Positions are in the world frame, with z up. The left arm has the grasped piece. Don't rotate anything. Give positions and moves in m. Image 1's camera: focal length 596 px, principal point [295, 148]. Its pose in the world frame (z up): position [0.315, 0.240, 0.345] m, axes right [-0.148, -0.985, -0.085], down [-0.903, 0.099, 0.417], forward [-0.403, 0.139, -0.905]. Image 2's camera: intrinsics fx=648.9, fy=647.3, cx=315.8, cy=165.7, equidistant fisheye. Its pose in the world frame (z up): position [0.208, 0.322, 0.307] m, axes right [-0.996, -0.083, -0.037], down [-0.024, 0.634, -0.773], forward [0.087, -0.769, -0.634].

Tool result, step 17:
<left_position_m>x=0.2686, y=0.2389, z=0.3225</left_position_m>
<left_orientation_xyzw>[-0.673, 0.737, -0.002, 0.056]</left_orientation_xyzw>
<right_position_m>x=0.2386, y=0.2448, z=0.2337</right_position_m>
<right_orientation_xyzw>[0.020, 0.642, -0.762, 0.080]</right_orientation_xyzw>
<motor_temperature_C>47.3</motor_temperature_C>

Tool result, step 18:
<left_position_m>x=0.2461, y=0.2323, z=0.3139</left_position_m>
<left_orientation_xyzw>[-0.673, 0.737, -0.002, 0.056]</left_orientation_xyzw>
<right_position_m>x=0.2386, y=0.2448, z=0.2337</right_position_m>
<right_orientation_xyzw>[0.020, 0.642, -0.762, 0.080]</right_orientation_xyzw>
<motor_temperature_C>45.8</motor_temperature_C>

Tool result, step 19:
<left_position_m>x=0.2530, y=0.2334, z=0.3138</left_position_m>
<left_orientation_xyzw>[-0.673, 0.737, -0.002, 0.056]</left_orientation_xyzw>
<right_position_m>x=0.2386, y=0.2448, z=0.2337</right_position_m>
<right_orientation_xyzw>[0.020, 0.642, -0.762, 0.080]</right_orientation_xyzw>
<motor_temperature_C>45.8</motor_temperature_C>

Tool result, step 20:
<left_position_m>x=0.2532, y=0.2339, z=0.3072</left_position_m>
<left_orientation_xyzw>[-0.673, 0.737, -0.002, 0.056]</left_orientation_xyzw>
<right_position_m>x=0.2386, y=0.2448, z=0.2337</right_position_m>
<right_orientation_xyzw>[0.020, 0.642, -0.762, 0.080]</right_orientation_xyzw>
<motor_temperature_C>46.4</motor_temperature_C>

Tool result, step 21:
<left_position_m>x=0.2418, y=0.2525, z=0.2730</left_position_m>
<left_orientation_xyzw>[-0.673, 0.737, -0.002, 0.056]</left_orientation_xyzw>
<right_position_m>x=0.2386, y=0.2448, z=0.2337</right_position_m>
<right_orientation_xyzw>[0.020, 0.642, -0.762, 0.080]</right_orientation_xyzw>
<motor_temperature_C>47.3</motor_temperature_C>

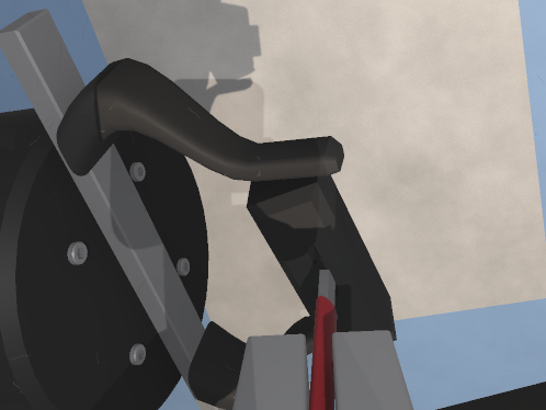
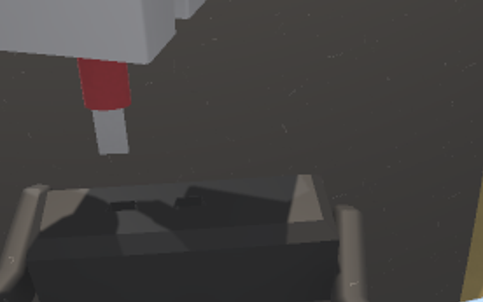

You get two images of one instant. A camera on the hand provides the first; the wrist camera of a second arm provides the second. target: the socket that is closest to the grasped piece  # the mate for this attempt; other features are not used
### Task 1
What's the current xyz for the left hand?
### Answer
x=0.2418, y=0.2525, z=0.2730
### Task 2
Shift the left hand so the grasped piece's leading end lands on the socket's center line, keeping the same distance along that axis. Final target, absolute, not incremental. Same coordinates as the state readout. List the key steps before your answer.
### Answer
Now at x=0.2418, y=0.2525, z=0.2730
Move by x=-0.0011, y=0.0030, z=0.0000
x: 0.2418 - 0.0011 = 0.2407
y: 0.2525 + 0.0030 = 0.2555
z: 0.2730 + 0.0000 = 0.2730
Final answer: x=0.2407, y=0.2555, z=0.2730
